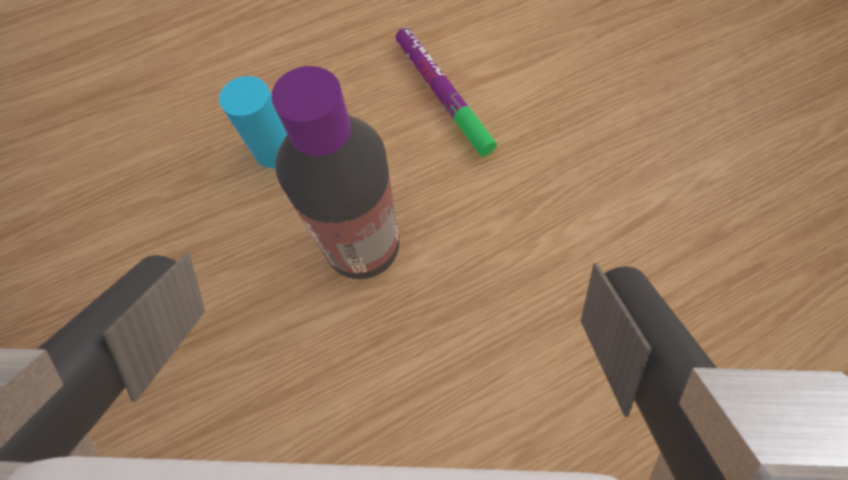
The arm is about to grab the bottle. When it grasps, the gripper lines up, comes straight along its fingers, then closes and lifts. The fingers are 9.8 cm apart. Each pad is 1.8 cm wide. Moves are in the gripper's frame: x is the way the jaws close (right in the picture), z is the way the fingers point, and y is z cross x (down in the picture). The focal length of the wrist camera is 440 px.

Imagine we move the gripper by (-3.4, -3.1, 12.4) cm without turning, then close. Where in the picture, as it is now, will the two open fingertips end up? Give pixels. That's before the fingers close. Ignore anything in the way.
(237, 81) and (445, 84)

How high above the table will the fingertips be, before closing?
14.0 cm

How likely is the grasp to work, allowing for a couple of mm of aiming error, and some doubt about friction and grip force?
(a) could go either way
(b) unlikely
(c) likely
c
